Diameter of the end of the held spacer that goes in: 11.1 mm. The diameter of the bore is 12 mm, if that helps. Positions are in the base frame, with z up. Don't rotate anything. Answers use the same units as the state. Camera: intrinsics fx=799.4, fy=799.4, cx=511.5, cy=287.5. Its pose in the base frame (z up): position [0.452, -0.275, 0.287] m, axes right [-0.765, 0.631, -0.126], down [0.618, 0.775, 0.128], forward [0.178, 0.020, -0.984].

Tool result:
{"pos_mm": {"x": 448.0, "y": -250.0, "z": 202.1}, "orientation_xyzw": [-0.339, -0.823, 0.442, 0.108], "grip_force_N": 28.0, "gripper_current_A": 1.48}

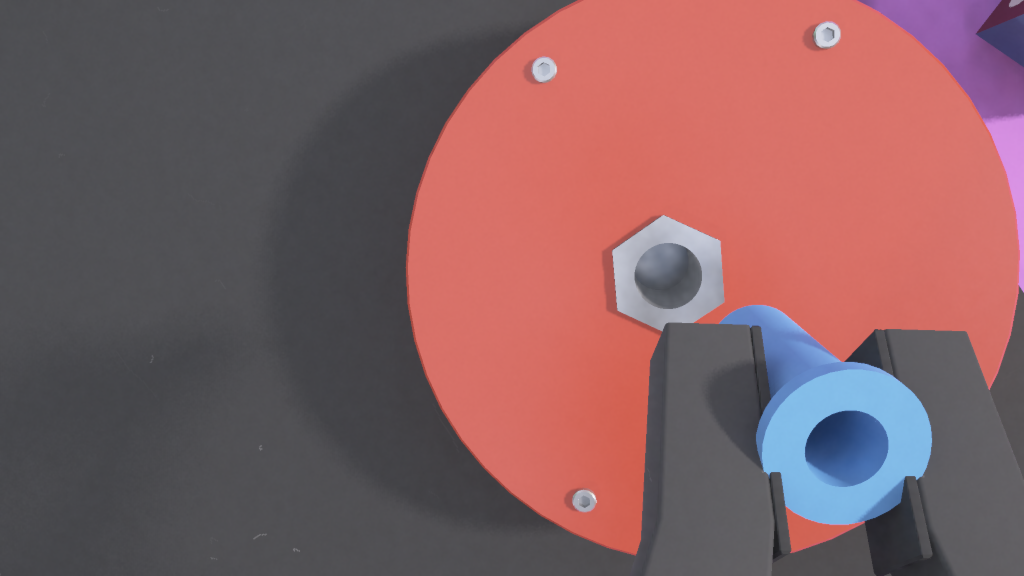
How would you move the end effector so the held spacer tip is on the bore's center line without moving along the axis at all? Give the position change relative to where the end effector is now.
{"x": 3.5, "y": -7.6, "z": 0.0}

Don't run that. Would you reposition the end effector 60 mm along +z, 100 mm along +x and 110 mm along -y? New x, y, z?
{"x": 548.0, "y": -360.0, "z": 262.1}

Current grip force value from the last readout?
28.0 N
